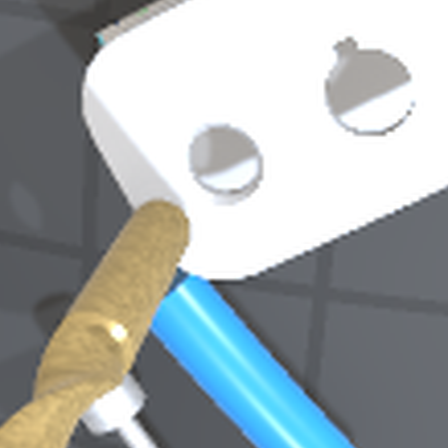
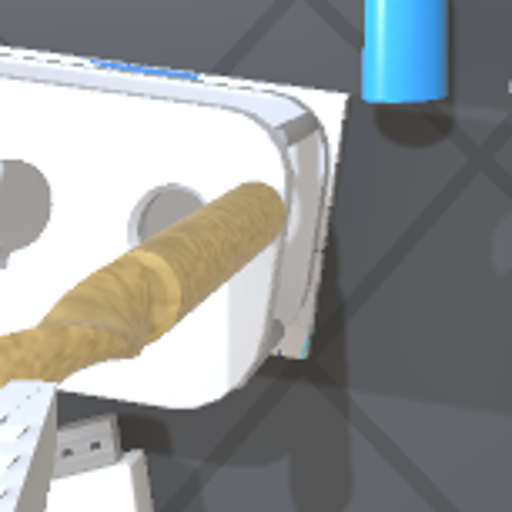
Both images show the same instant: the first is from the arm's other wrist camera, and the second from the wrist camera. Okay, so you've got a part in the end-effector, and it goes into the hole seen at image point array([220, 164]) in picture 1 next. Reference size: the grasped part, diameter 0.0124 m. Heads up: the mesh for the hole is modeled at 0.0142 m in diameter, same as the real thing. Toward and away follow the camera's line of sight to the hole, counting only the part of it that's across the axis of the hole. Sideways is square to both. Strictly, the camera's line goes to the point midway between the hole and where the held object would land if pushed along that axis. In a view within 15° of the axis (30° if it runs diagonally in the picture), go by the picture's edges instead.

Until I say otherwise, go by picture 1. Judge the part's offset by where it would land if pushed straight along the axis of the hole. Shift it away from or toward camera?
Toward
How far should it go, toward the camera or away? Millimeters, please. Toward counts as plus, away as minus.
+17 mm
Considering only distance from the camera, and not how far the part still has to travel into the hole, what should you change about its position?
Move it closer to the camera
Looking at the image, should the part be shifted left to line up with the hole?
No
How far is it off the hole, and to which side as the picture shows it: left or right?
4 mm to the left
